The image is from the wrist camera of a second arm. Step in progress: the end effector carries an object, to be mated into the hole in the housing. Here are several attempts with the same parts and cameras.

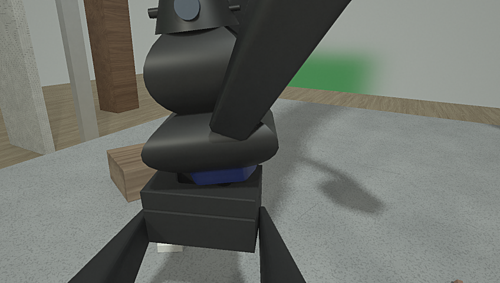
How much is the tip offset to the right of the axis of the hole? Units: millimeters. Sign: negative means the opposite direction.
5.9
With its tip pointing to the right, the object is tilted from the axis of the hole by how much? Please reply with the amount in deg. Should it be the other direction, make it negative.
7
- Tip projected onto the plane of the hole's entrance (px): (222, 183)
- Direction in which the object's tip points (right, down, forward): [0.11, 0.92, 0.37]

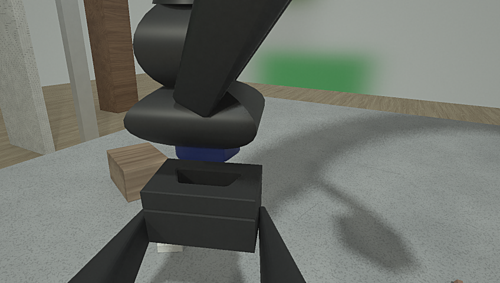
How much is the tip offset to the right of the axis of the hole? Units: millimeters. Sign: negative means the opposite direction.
0.0
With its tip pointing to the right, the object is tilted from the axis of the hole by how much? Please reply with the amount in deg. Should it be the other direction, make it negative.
0
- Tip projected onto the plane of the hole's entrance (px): (205, 176)
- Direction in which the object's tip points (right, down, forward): [-0.01, 0.91, 0.42]

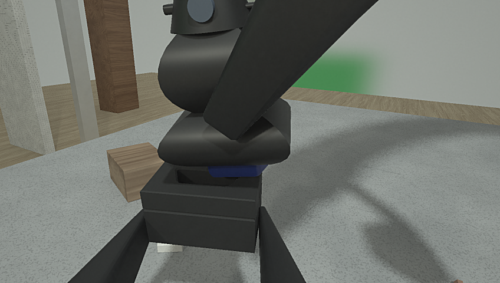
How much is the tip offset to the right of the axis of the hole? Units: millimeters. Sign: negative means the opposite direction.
11.3
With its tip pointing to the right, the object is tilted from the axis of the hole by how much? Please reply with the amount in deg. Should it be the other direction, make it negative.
7
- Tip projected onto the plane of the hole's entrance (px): (237, 178)
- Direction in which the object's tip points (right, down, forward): [0.11, 0.87, 0.49]

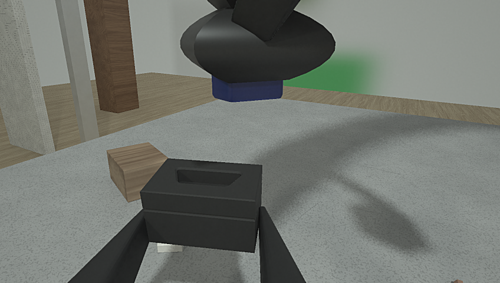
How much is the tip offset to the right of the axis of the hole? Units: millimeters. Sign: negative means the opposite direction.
16.6
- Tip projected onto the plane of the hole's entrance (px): (251, 178)
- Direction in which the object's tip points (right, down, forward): [0.00, 0.93, 0.36]

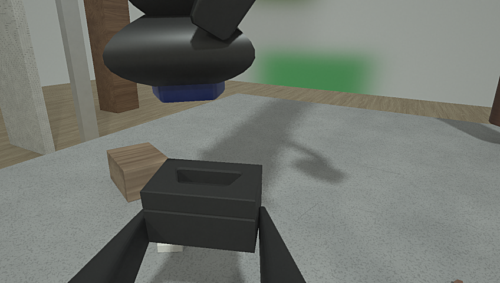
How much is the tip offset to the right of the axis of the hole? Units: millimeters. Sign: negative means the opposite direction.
-3.7
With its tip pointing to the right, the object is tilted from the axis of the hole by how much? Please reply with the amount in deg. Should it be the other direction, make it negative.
1
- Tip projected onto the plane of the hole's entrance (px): (195, 173)
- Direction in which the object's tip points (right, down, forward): [0.01, 0.88, 0.47]

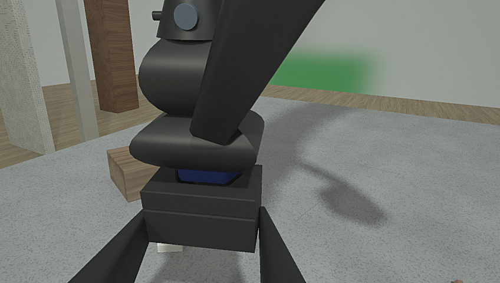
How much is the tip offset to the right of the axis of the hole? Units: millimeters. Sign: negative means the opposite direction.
0.1
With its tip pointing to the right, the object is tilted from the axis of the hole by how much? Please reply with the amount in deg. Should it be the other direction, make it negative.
0
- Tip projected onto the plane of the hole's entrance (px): (206, 176)
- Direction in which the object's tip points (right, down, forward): [-0.01, 0.91, 0.42]

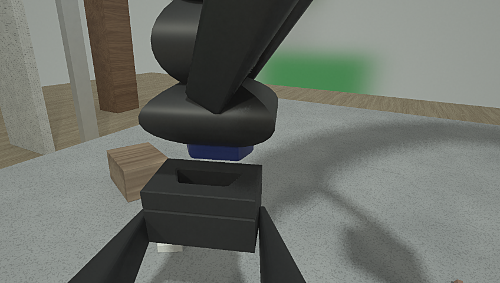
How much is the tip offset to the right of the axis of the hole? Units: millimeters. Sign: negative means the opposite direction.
4.6
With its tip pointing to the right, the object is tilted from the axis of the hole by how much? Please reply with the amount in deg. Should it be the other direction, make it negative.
-1
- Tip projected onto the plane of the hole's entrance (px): (218, 178)
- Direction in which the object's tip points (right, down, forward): [-0.01, 0.92, 0.38]

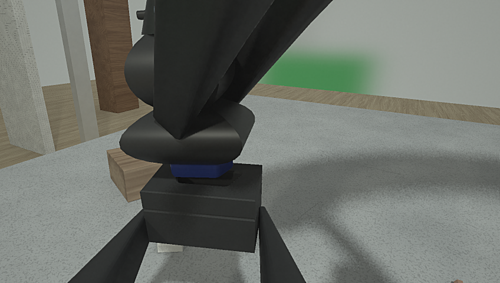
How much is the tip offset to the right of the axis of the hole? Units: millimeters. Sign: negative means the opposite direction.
-2.3
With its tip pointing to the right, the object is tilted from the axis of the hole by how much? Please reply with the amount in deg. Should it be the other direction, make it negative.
3
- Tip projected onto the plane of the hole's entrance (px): (199, 174)
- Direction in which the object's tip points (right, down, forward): [0.06, 0.93, 0.36]
